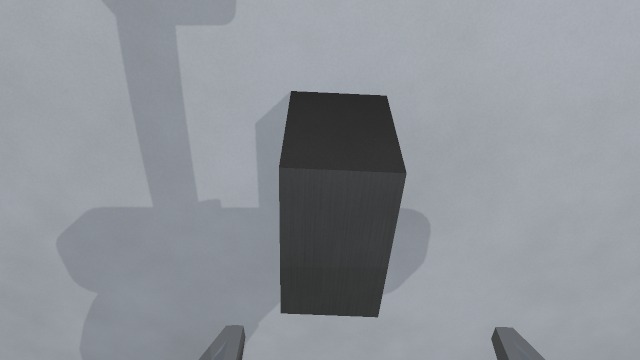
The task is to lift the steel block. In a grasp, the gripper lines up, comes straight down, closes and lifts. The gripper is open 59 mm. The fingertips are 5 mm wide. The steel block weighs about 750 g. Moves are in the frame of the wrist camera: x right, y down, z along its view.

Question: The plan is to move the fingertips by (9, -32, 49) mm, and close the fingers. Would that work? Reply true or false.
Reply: false

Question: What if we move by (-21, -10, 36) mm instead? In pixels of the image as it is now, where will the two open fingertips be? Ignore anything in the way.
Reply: (197, 261) and (381, 262)

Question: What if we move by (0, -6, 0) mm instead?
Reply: (244, 304) and (493, 305)
